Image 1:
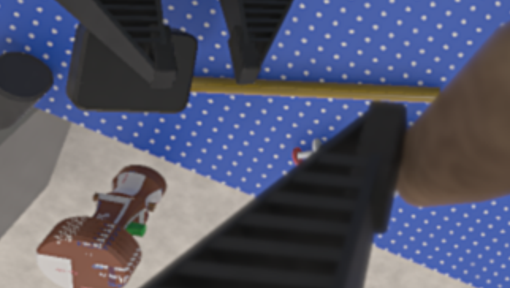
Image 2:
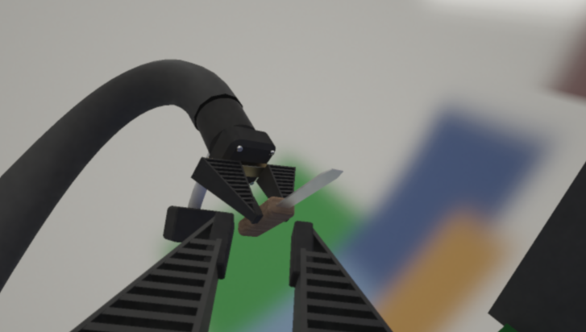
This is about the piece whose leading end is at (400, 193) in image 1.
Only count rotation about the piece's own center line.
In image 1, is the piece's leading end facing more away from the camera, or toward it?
away
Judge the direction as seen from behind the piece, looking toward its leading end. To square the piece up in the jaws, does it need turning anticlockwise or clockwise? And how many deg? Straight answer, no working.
12° clockwise
